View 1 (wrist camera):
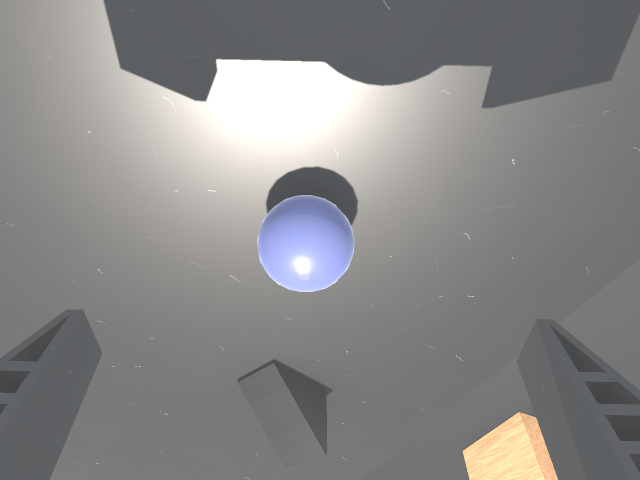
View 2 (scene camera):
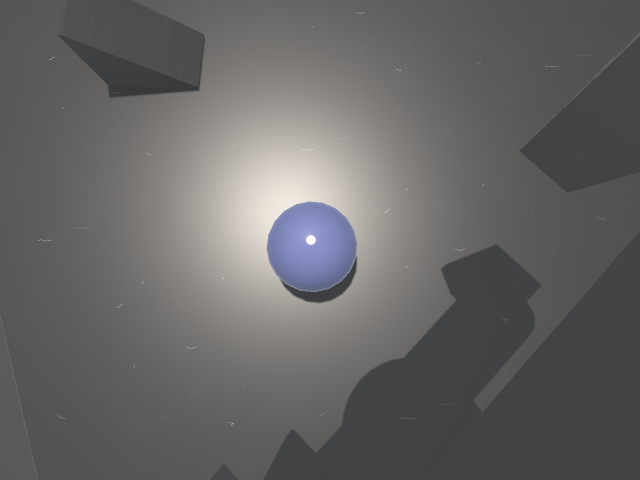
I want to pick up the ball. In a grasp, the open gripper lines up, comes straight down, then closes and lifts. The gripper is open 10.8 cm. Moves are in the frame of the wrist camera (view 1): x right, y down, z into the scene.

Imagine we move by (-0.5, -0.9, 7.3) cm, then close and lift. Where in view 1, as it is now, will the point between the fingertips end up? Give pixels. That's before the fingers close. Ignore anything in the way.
(301, 276)

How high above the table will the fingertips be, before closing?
4.3 cm

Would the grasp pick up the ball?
No.

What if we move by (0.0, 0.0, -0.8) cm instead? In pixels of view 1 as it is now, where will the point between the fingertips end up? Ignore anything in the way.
(308, 344)

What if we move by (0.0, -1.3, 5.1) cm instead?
(313, 270)

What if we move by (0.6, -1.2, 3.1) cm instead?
(331, 279)

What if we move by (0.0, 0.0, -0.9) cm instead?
(309, 345)

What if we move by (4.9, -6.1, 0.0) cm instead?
(507, 93)

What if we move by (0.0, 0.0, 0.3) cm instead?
(312, 334)

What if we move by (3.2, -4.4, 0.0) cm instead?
(438, 161)
